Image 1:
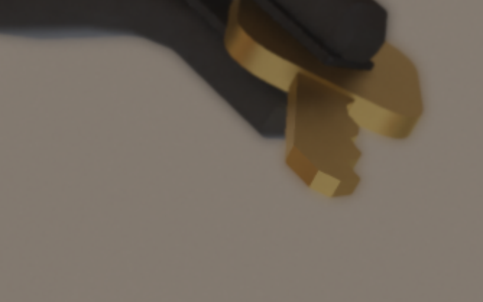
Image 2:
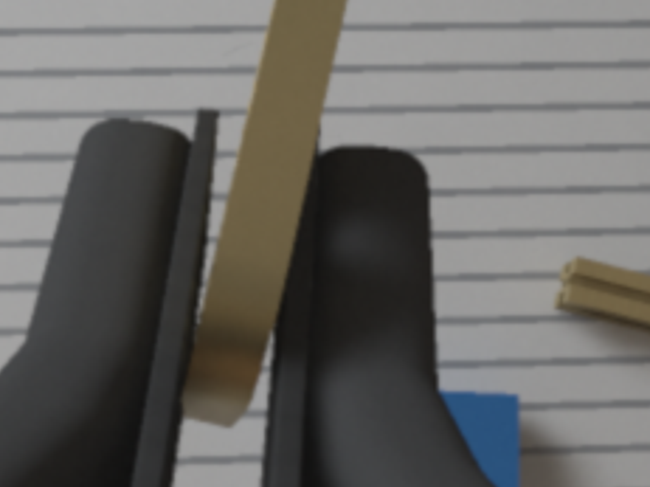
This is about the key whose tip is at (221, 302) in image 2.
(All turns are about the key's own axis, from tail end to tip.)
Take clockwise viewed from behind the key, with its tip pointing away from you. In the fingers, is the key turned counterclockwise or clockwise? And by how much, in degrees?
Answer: 6° clockwise
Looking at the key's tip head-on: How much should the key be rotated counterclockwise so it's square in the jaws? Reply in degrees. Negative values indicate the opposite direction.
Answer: -6
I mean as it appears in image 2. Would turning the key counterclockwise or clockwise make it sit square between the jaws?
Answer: counterclockwise
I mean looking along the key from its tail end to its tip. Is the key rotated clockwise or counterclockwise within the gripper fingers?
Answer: clockwise
